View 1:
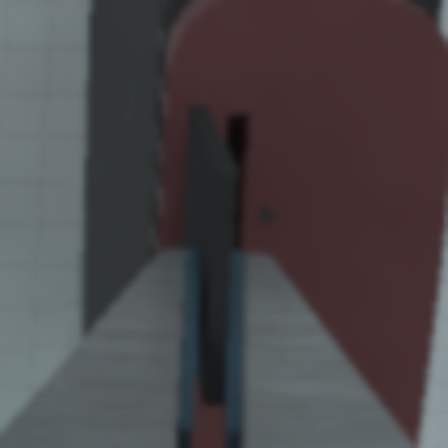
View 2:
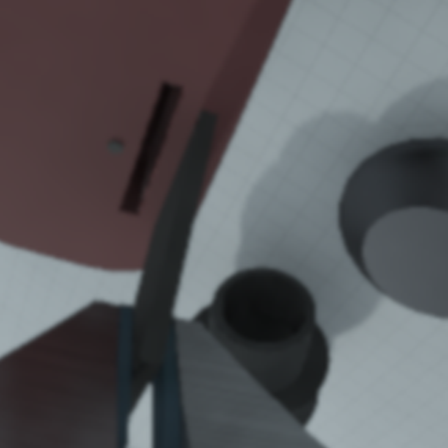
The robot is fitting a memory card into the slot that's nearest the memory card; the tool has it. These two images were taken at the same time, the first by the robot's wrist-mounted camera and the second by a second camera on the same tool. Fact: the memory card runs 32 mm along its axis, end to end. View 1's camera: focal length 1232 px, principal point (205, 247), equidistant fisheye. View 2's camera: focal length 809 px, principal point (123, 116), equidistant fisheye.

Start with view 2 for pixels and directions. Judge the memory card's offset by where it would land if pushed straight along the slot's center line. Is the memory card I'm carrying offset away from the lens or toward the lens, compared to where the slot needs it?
It's offset away from the lens.
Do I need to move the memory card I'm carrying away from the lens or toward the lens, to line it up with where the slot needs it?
I need to move it toward the lens.
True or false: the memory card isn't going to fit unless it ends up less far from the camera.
True
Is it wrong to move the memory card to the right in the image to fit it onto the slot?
Yes
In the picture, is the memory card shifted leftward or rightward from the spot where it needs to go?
It's shifted rightward.
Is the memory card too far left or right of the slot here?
right
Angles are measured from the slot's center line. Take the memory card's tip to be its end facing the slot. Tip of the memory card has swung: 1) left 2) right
2
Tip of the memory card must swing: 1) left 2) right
1
